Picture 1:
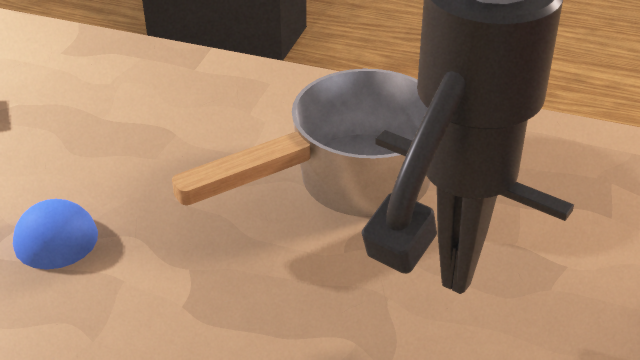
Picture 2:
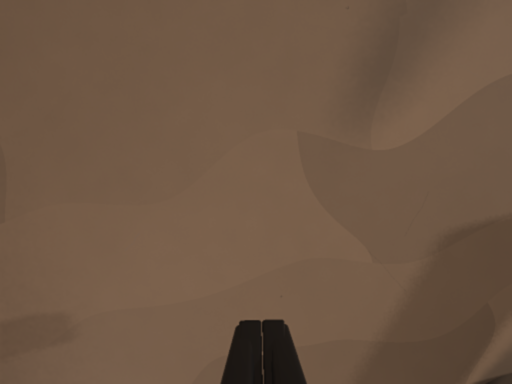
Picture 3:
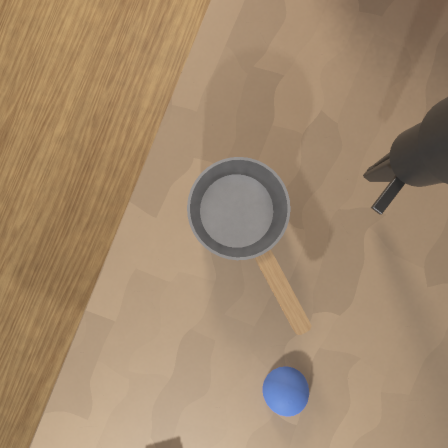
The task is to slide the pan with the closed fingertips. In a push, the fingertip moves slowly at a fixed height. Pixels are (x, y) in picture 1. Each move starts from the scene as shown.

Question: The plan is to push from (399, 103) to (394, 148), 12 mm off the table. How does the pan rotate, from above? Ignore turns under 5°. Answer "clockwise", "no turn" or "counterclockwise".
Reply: clockwise

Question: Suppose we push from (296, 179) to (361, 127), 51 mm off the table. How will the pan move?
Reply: It slides along with almost no turn.

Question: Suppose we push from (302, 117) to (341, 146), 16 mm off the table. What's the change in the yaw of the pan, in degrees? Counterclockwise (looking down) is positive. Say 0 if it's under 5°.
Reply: 0

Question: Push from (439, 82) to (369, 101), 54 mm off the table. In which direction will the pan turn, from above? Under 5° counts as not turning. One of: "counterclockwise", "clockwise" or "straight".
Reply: counterclockwise

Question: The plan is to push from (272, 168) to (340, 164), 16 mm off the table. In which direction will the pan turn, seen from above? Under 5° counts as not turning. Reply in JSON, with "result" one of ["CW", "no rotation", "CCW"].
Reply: {"result": "no rotation"}

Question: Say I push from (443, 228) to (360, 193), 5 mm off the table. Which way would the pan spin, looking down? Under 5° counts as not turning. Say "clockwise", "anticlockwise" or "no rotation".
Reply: clockwise
